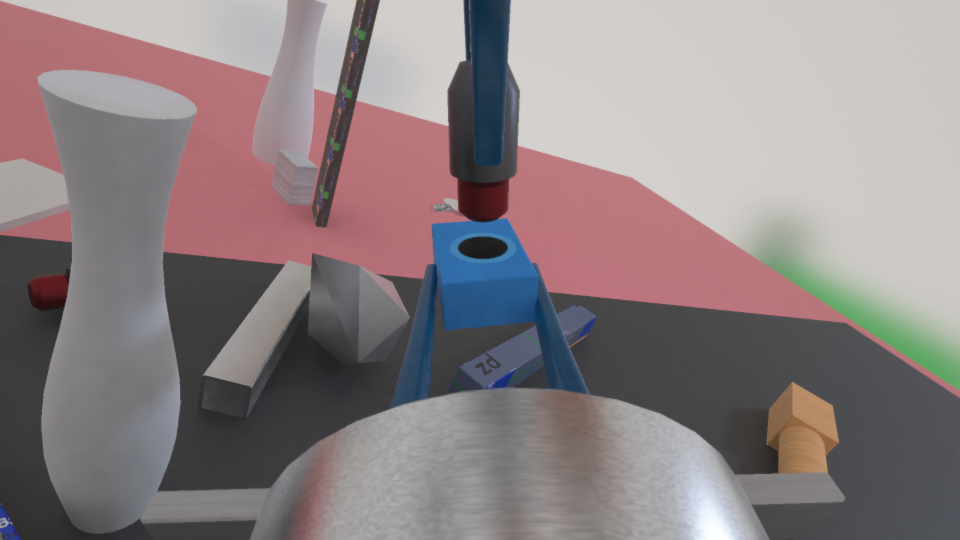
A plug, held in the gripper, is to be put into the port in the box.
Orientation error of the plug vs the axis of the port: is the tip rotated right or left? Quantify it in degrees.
0 degrees
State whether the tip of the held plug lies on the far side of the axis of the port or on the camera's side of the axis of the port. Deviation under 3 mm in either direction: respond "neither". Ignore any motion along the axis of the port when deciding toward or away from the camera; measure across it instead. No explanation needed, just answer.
neither
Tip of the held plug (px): (483, 215)
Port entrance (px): (482, 247)
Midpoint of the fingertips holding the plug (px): (484, 152)
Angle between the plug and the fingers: 0 degrees
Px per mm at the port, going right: 3.1
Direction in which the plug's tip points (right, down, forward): [0.00, 0.87, 0.50]
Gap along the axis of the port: 11.2 mm
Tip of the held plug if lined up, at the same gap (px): (482, 215)
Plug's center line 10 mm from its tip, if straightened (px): (483, 184)
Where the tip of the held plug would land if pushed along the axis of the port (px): (483, 247)
